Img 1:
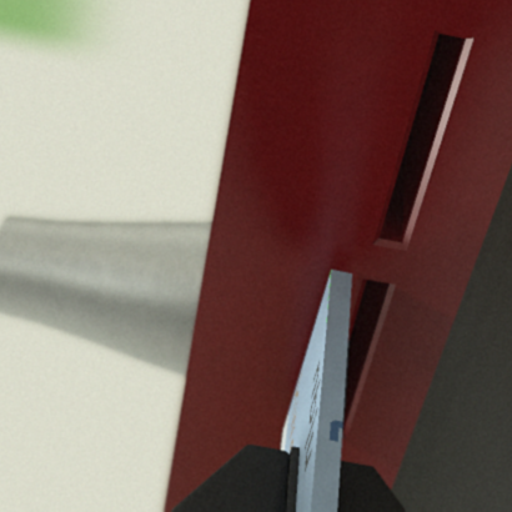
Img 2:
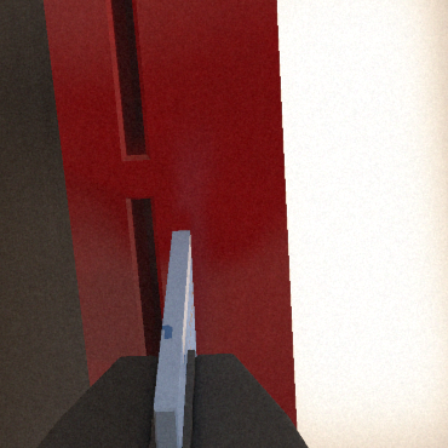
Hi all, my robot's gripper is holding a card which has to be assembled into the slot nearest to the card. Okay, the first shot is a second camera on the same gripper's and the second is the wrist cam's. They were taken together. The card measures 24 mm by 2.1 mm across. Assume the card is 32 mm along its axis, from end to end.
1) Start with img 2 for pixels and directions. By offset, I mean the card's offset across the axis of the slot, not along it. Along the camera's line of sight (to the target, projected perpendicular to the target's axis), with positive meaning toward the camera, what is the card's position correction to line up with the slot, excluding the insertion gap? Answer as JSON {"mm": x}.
{"mm": 1.8}

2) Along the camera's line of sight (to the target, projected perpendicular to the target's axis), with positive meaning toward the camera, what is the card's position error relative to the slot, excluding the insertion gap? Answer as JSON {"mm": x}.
{"mm": -1.8}

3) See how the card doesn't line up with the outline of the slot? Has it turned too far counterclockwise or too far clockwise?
clockwise

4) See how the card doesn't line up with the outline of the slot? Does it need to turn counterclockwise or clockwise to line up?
counterclockwise

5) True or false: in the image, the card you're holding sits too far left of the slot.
False

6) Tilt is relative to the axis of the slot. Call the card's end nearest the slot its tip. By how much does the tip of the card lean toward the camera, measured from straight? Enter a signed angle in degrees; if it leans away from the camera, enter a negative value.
3°

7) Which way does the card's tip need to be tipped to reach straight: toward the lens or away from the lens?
Away from the lens, by 3°.
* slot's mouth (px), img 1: (354, 363)
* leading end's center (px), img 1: (315, 355)
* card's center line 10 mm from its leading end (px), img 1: (309, 428)
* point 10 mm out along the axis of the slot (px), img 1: (349, 438)
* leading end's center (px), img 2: (186, 315)
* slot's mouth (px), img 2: (148, 289)
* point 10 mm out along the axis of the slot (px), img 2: (141, 333)
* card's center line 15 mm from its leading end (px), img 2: (180, 395)
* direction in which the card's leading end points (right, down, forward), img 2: [-0.02, -0.35, 0.94]
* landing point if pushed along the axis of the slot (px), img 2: (186, 306)
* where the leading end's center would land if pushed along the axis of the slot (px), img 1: (317, 339)
